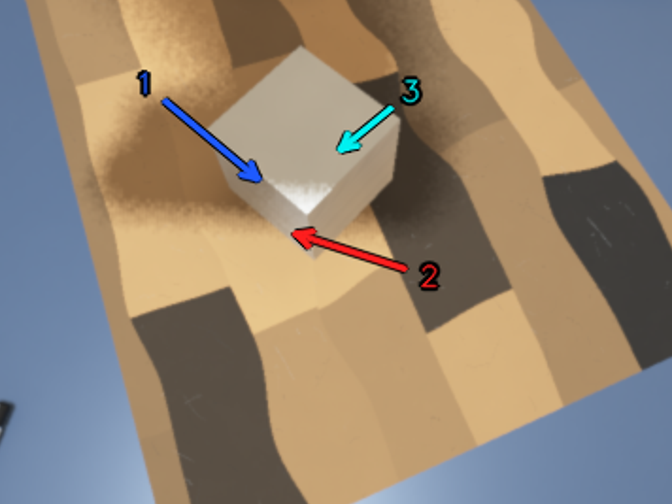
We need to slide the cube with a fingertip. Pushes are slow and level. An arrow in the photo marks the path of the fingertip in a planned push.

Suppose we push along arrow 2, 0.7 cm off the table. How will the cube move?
It slides, and turns clockwise by about 40° (seen from above).
